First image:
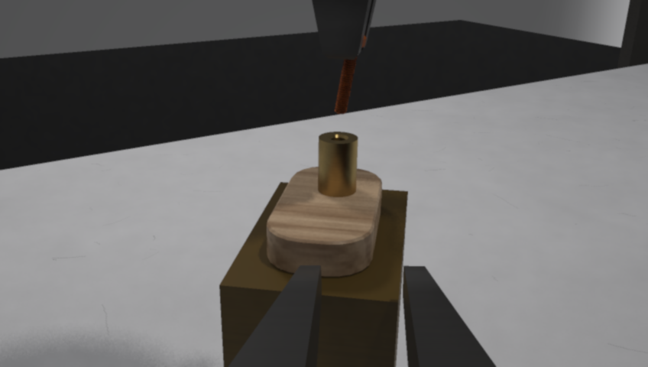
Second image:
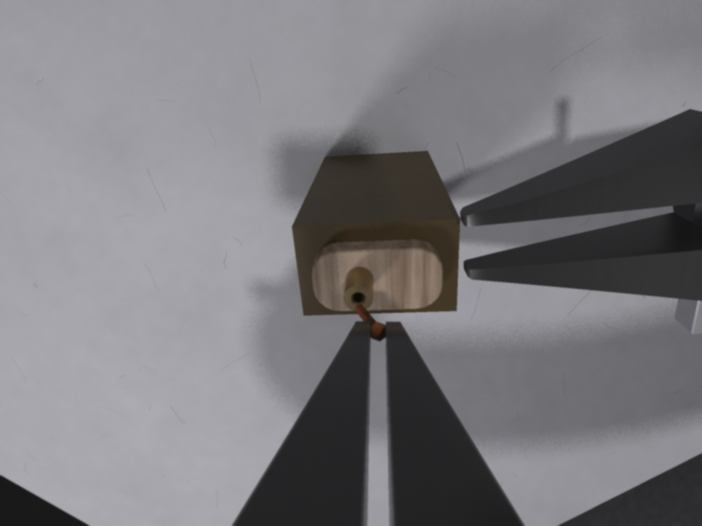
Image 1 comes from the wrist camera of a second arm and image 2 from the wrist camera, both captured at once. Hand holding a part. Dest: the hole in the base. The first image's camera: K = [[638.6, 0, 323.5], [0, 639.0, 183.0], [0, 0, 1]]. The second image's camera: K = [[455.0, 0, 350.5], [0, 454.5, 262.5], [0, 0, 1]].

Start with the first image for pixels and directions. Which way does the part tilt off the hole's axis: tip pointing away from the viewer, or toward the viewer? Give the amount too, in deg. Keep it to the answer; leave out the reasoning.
away, 20°

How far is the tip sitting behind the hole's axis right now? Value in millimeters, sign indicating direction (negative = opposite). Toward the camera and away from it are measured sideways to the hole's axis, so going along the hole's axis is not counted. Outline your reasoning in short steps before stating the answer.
The first image: tip at [340, 111], hole at [338, 137]
The second image: tip at [359, 308], hole at [358, 298]
Let g be the gap along the axis, d the offset away from the first image's camera, and s the offset to the right in the first image
s ≈ 0.4 mm
In the first image it looks 6.5 mm out along the axis: 0.95 g + 0.31 d = 6.5
In the second image it looks 0.5 mm across the axis (right is positive): -0.97 d - 0.25 s = 0.5
Solving: g = 7.0 mm, d = -0.6 mm
=> -0.6

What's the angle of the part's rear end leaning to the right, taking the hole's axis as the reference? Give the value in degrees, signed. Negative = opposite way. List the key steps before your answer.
Tip at [340, 111]
10 mm back along its center line: [346, 77]
If it were straight, that would be at [341, 71]
The difference has a component of 5.6 px to the right
At about 4.16 px/mm, that's 5.6 / 4.16 = 1.3 mm
Its rear end leans asin(1.3 / 10) = 7° that way, so its tip points to the left
=> 7
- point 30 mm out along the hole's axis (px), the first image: [341, 16]
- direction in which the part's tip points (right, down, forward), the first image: [-0.14, 0.74, 0.66]
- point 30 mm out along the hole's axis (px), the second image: [354, 352]
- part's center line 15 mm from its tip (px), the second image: [372, 325]
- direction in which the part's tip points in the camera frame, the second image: [-0.25, -0.23, 0.94]
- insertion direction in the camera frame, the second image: [0.05, -0.43, 0.90]
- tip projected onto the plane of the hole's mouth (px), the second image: [359, 297]
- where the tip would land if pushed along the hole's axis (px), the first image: [339, 138]

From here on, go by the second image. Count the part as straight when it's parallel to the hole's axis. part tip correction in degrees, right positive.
17
